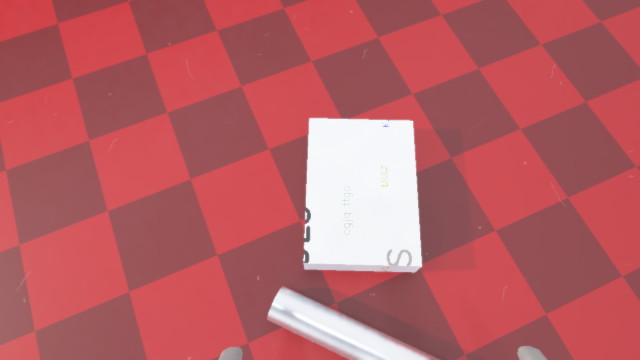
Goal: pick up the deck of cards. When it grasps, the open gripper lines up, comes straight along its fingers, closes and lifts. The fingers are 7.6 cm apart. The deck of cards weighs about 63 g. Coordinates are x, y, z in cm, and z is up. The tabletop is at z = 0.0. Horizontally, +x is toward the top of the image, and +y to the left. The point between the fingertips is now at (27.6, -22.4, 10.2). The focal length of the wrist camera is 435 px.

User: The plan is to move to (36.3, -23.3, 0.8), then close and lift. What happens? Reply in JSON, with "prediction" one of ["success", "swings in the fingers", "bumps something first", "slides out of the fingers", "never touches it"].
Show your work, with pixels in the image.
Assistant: Open fingertips: (297, 184) and (435, 184)
Their height above the table: 0.8 cm
Way in: clear.
The fingers overlap it by 1.4 cm from their tips.
Width at the pads: 5.8 cm
Once gripped, the pads press on it head-on.
Weight: about 63 g
Center of mass: (360, 192)
The pads can hold that.
Answer: {"prediction": "success"}

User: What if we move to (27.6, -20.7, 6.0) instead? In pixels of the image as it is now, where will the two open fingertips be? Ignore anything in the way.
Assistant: (213, 353) and (422, 353)

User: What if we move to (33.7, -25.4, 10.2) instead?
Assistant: (345, 152) and (576, 152)
